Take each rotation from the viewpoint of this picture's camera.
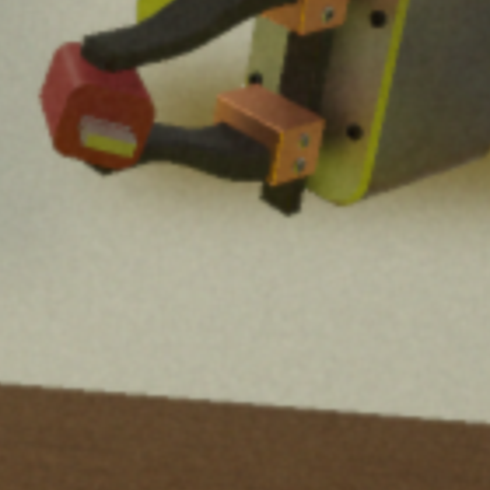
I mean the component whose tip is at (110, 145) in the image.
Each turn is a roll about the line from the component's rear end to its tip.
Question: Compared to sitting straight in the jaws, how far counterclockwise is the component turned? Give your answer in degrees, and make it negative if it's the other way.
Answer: -14.3
